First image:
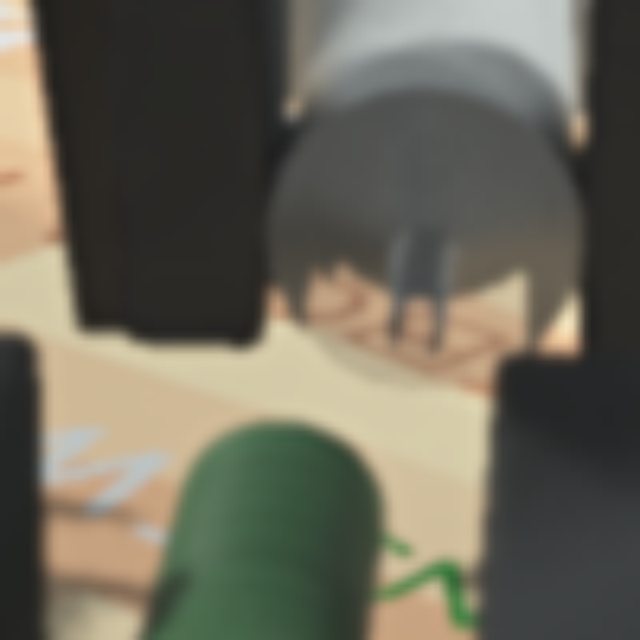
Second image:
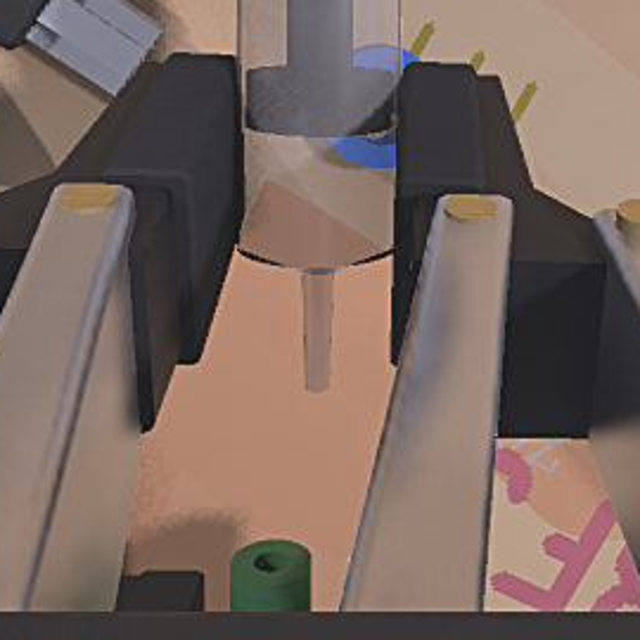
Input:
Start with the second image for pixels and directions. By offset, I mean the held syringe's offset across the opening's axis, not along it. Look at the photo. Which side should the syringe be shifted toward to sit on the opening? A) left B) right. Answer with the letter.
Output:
A
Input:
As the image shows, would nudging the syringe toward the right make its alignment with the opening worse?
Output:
Yes
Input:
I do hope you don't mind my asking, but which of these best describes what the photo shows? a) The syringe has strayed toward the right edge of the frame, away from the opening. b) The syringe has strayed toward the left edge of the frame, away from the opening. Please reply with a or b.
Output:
a
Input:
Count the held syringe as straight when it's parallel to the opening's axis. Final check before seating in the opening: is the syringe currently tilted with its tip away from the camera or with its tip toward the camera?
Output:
It is tilted with its tip 3° toward the camera.
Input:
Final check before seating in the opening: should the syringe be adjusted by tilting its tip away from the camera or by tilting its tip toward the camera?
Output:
It should be adjusted by tilting its tip 3° away from the camera.
